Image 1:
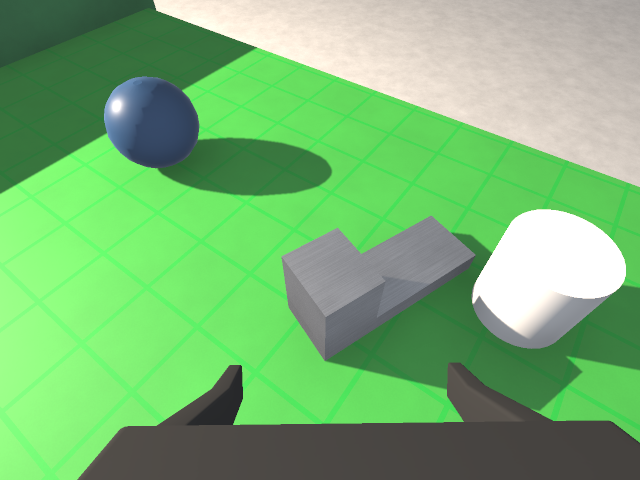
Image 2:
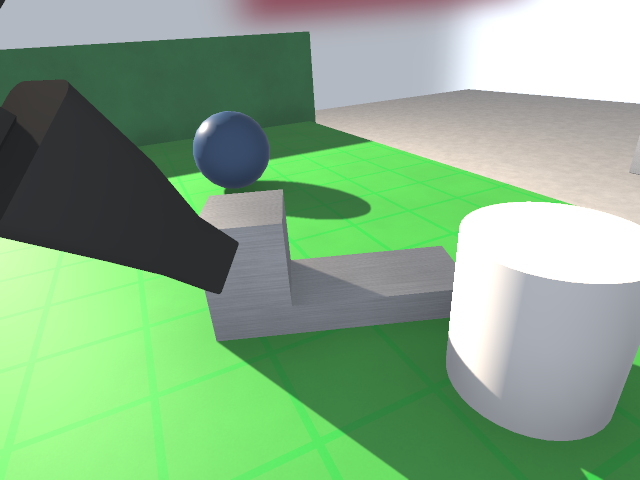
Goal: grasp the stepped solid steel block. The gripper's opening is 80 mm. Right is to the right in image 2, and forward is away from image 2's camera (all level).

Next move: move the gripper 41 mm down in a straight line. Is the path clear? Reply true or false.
true
